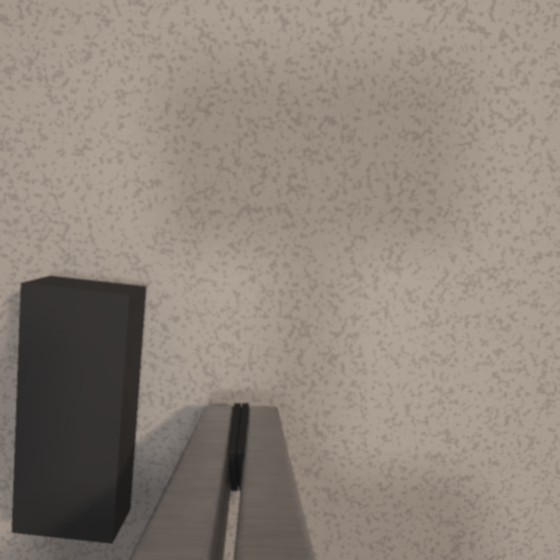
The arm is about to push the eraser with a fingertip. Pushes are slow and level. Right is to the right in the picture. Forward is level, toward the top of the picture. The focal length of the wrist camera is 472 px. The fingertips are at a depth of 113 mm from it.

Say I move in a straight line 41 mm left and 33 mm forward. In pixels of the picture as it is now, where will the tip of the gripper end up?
(65, 286)

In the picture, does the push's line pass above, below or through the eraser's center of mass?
Above it

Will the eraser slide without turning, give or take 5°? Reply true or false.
false
